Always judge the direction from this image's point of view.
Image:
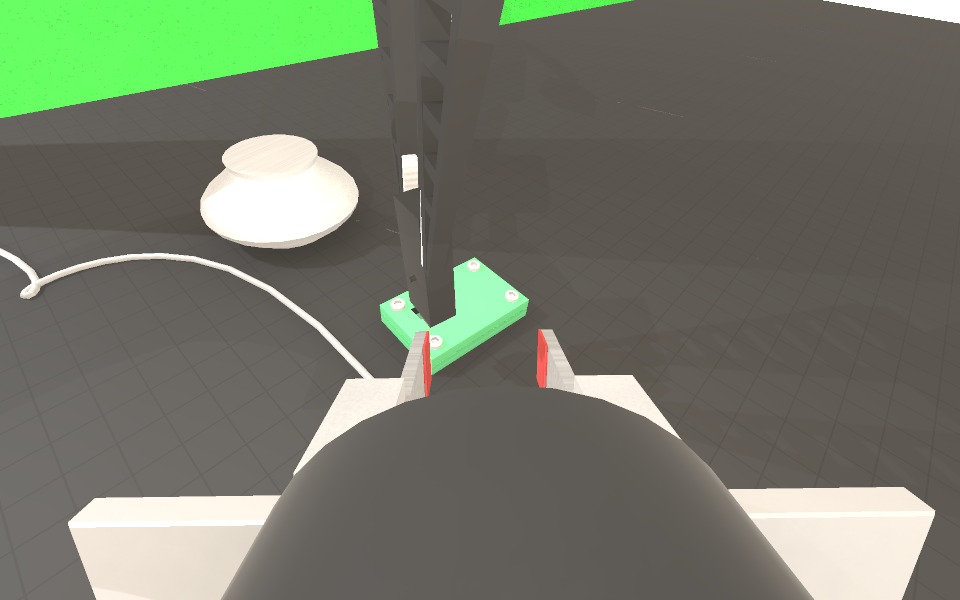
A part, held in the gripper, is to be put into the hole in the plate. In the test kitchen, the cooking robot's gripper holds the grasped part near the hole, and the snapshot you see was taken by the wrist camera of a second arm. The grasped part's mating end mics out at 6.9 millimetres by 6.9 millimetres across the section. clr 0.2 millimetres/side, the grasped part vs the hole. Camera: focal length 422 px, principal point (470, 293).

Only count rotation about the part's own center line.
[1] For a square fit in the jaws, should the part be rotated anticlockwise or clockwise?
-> clockwise
